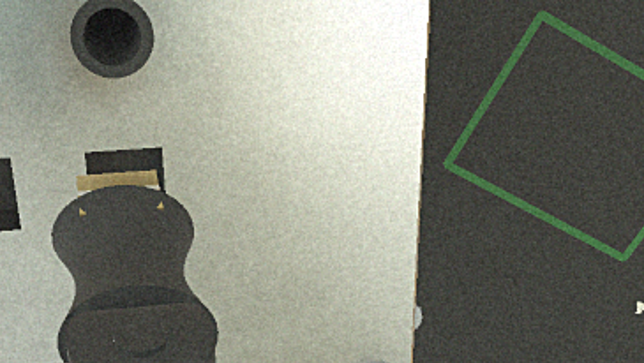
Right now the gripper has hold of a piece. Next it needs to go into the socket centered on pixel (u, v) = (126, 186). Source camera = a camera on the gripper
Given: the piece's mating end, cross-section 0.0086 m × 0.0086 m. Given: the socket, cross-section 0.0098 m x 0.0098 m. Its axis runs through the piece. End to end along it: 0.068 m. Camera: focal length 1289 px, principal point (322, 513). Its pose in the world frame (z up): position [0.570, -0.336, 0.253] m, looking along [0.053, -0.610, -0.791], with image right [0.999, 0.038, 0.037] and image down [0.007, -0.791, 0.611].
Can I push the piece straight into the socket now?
Not yet. Shift the piece 1.2 mm right and 7.7 mm away from the camera. Then guide it straight in.
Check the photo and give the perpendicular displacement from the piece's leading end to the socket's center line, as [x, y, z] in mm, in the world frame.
[1.8, -7.6, -0.2]
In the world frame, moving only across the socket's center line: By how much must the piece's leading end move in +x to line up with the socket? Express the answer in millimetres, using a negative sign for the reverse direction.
1.8
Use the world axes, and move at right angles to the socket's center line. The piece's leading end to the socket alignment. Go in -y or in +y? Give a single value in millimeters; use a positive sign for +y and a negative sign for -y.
-7.6
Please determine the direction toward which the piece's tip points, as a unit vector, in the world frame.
[-0.15, 0.03, -0.99]
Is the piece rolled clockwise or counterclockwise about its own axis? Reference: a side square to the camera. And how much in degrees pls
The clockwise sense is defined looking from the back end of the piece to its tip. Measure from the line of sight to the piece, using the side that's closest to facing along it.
clockwise, 2°
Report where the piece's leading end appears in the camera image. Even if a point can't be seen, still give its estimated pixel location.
(119, 207)
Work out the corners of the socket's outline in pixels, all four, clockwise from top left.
(84, 152), (162, 147), (167, 218), (92, 224)
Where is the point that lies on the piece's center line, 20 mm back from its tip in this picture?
(132, 297)
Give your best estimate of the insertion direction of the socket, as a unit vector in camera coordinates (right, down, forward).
[-0.18, -0.60, 0.78]
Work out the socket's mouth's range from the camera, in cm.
17.4 cm
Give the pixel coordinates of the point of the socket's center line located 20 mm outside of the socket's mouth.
(137, 254)
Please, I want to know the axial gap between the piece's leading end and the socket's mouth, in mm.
23.5 mm
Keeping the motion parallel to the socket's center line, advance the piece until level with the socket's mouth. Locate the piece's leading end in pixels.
(109, 129)
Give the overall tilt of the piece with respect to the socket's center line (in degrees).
2°
